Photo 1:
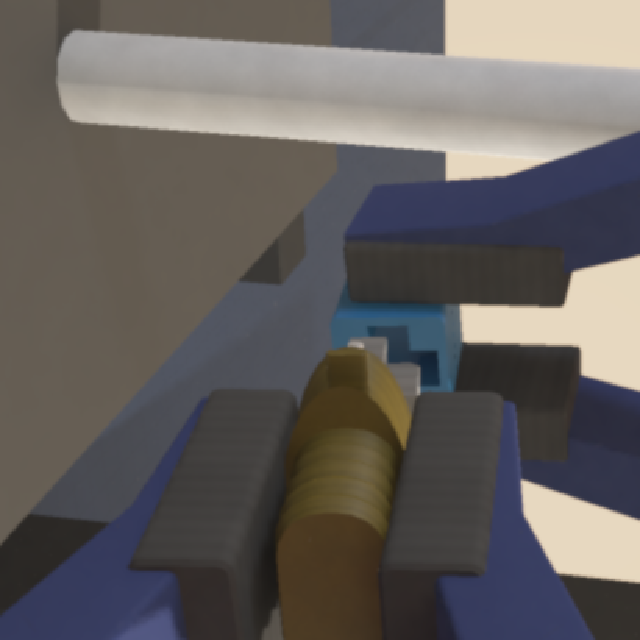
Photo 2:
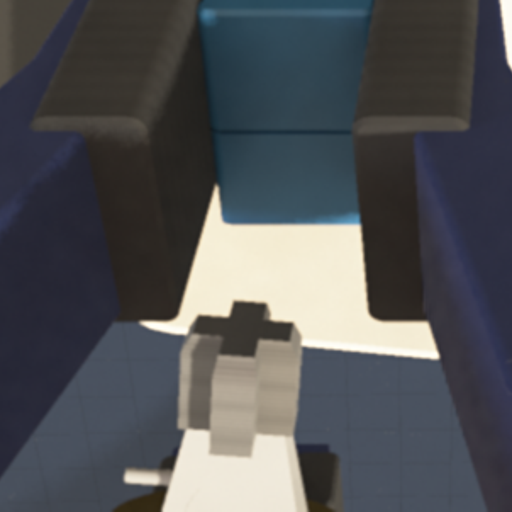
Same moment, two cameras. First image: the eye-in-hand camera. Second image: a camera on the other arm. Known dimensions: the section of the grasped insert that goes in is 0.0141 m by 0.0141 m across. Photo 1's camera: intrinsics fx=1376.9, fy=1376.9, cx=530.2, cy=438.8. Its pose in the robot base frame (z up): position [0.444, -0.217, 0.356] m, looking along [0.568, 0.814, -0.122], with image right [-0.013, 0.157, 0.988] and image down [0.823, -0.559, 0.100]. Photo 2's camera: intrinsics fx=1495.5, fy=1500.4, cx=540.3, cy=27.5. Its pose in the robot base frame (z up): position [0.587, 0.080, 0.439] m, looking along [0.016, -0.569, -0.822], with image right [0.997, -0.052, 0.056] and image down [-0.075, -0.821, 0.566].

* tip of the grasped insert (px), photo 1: (371, 377)
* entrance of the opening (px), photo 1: (391, 368)
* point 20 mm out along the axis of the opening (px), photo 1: (375, 431)
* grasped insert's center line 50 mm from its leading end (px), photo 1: (345, 538)
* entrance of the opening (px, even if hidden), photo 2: (313, 178)
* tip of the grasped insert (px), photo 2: (243, 327)
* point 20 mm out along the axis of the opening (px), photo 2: (325, 317)
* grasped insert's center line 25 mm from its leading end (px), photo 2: (234, 492)
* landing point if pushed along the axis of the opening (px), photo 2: (226, 181)
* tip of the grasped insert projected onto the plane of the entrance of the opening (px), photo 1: (389, 313)

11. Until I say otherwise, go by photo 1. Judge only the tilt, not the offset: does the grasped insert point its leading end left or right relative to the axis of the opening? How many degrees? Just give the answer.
left, 2.4°

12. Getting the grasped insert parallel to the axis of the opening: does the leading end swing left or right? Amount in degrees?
right, 2.4°

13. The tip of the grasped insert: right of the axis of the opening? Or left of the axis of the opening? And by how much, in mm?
left, 2.6 mm

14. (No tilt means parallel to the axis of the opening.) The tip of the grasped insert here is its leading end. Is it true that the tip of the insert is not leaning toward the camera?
Yes

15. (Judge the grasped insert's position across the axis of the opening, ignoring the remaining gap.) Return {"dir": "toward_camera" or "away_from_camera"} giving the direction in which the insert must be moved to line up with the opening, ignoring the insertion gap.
{"dir": "away_from_camera"}

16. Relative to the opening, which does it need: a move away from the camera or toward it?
away
